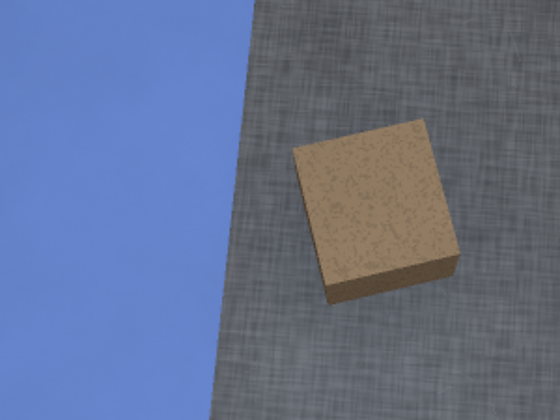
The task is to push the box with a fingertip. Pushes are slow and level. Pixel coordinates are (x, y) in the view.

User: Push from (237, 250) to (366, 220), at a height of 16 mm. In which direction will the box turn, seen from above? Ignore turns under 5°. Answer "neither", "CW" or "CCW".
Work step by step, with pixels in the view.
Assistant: In the view, it goes mostly right.
The center of mass is at (374, 213). Projected to the push's height, it's at (374, 218).
The push's line passes through the center of mass.
Pushing right, through the center of mass, slides it with almost no turn.
Answer: neither
